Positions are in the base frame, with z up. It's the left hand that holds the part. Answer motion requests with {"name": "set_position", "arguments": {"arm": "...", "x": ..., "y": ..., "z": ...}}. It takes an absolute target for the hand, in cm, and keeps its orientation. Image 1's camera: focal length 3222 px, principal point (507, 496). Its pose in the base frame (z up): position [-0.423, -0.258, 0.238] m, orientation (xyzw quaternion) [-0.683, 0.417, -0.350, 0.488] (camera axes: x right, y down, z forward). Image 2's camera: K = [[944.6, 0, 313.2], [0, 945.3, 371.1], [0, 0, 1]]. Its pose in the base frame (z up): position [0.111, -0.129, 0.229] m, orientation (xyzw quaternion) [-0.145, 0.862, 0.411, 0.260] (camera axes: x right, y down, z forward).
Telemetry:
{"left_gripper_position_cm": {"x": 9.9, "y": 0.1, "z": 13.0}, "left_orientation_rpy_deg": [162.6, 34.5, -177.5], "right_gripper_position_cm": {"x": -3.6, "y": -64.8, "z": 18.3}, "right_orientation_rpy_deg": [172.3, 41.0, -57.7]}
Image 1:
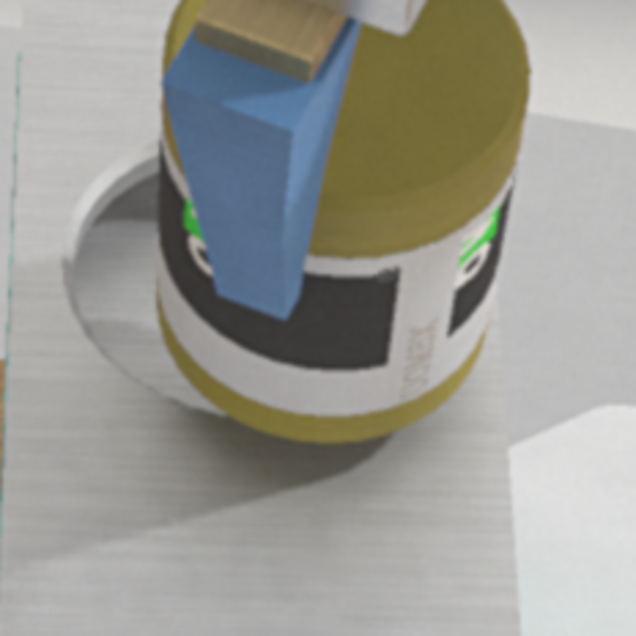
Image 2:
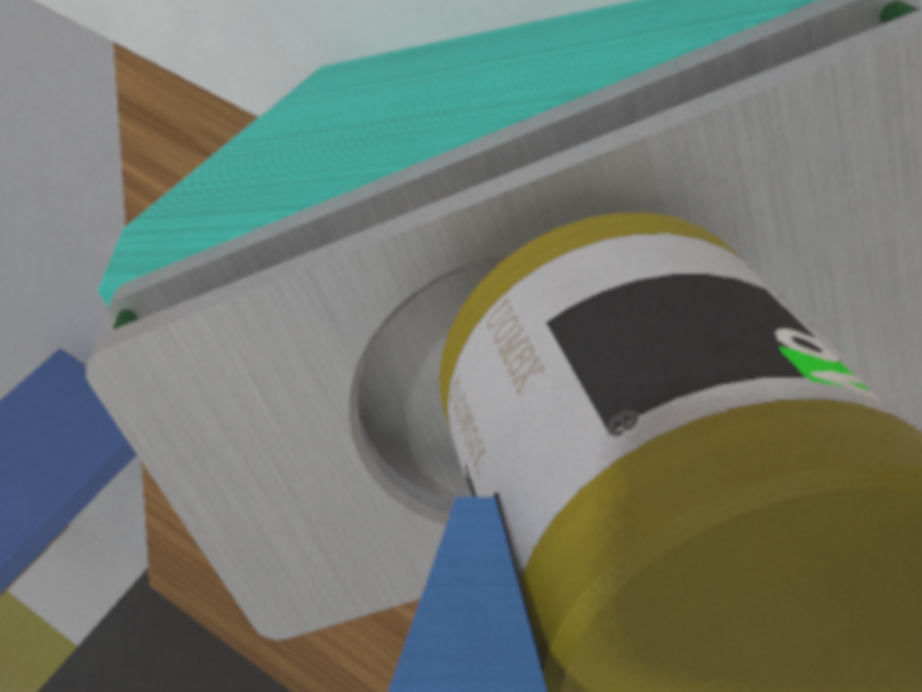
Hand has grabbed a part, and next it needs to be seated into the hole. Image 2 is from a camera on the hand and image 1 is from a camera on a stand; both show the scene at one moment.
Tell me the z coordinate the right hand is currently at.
18.3 cm

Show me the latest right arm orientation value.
[172.3, 41.0, -57.7]

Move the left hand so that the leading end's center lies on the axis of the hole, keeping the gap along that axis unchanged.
{"name": "set_position", "arguments": {"arm": "left", "x": 10.4, "y": 1.9, "z": 14.1}}
